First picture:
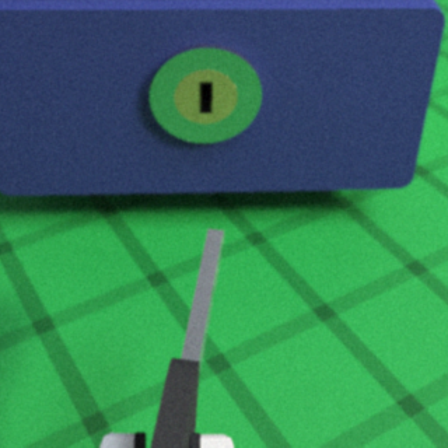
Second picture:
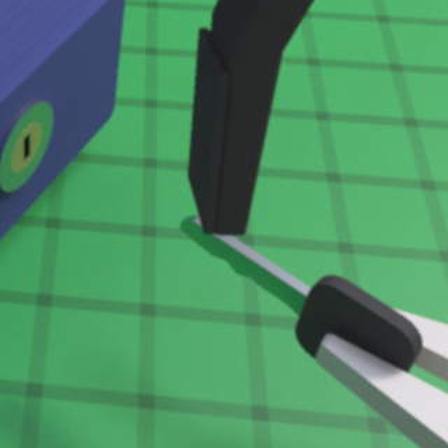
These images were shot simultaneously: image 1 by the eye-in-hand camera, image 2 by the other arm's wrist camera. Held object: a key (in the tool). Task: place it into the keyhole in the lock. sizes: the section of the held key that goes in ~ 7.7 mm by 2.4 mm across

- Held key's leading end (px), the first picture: [216, 234]
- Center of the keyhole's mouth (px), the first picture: [205, 97]
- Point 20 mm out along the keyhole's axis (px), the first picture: [210, 152]
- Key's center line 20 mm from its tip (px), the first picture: [198, 326]
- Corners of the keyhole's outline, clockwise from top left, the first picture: [199, 81], [212, 81], [212, 113], [199, 113]
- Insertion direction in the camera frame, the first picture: [-0.05, -0.55, 0.83]
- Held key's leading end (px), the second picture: [183, 222]
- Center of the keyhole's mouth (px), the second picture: [26, 147]
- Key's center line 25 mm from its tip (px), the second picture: [276, 284]
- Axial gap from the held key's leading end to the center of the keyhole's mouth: 43.5 mm
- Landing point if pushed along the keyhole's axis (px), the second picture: [26, 147]
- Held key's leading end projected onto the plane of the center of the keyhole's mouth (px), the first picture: [206, 97]
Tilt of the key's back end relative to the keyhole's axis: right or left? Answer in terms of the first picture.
Left
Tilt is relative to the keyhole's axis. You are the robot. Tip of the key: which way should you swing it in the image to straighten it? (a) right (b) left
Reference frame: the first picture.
b
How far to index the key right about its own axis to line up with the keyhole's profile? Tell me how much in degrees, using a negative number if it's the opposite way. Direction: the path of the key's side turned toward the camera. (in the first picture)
-2
